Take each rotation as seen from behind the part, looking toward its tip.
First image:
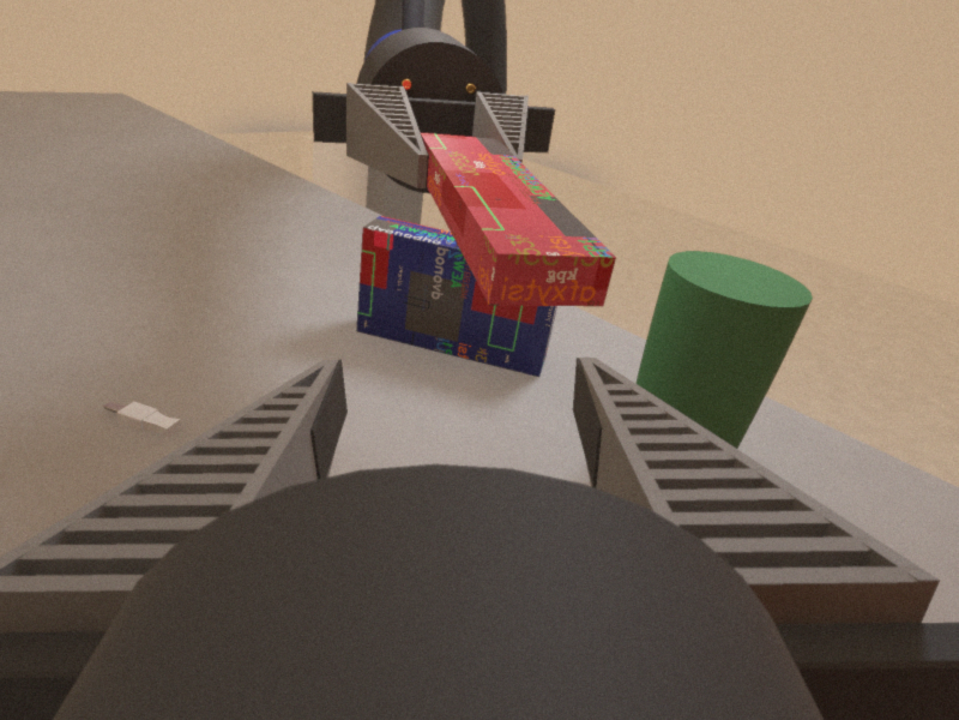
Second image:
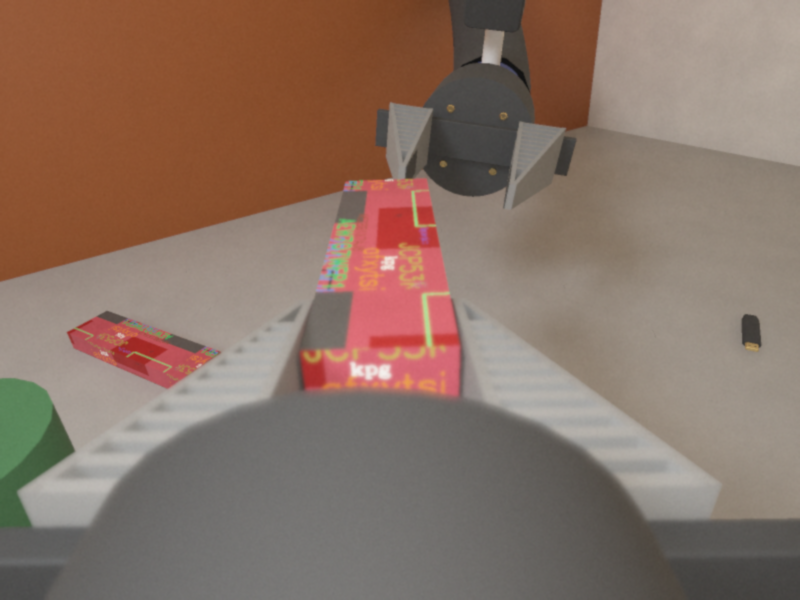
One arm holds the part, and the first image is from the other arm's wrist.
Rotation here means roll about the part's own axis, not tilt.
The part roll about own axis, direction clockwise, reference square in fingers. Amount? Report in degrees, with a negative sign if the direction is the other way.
-1.6
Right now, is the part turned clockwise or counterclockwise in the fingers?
Counterclockwise
